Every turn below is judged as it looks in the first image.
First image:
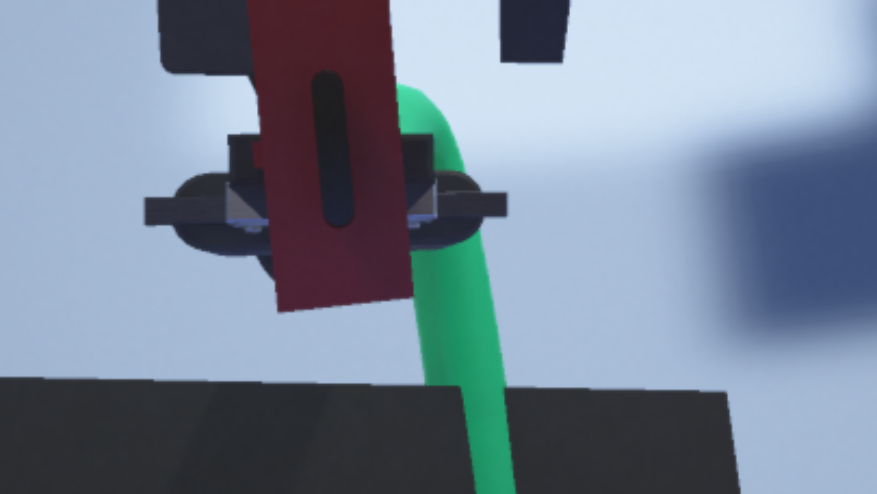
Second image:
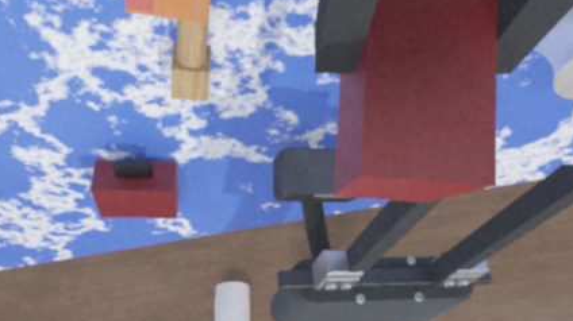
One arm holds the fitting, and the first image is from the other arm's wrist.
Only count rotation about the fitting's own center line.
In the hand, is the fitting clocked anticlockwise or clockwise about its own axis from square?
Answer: anticlockwise
